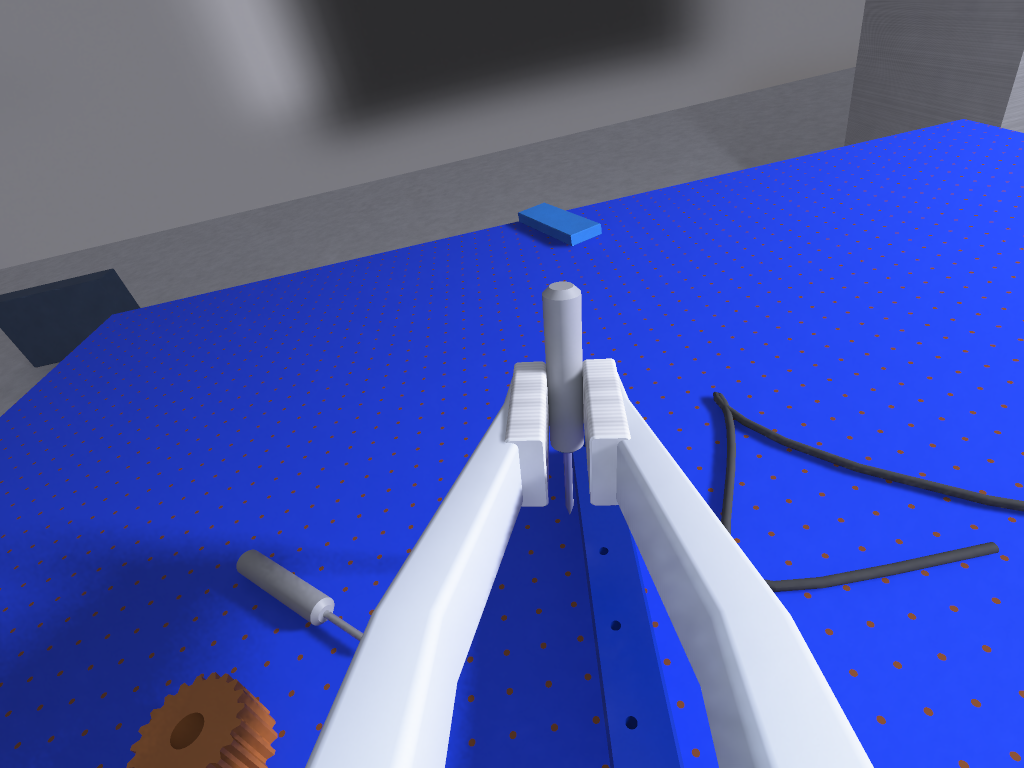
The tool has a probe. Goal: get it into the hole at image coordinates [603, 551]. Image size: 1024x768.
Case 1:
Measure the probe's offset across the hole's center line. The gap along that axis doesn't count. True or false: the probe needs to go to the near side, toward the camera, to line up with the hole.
True
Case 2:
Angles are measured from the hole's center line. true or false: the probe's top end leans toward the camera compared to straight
false
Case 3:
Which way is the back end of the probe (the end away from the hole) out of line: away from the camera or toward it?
Away from the camera
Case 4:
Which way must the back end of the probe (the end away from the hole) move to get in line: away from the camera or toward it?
Toward it
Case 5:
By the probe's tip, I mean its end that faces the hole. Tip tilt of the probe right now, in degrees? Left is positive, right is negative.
+7°
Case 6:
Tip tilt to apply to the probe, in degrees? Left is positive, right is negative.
-7°
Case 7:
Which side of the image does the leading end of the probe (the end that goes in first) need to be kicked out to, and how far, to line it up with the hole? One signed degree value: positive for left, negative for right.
-7°
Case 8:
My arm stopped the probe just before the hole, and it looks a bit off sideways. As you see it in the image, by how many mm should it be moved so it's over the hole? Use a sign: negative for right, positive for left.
-8.8 mm
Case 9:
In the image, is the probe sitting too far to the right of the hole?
No
